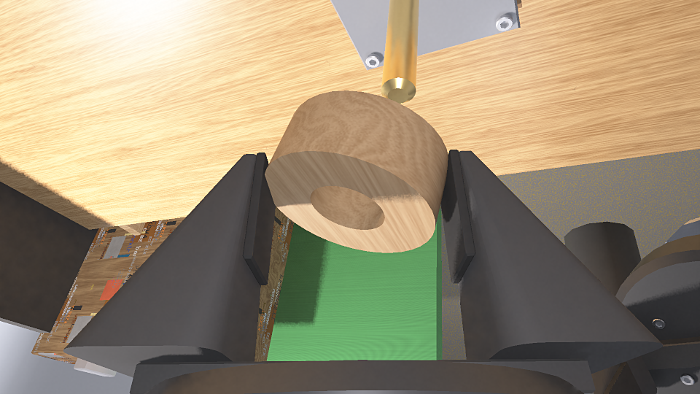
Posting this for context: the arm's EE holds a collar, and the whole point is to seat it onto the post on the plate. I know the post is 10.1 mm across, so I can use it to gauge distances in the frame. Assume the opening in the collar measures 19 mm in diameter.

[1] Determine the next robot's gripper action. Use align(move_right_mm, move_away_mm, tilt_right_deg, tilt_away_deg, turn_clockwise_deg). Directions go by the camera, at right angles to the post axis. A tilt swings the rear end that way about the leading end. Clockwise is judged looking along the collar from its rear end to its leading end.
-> align(7.1, -1.3, 11, 0, 0)
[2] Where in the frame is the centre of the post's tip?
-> [398, 96]
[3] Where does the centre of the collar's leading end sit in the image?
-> [367, 152]
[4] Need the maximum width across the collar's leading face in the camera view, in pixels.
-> 164
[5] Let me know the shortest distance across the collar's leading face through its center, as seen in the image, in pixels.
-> 100
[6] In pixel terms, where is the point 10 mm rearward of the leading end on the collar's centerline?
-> [356, 182]
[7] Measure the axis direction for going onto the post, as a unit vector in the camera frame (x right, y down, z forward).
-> [0.10, -0.85, 0.52]
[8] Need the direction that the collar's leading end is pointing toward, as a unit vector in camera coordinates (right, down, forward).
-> [0.29, -0.82, 0.50]
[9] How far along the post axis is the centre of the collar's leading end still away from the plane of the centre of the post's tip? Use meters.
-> 0.020 m
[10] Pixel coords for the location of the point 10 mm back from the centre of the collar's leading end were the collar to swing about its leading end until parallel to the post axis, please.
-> [363, 183]
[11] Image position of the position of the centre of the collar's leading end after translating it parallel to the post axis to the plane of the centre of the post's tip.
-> [373, 97]
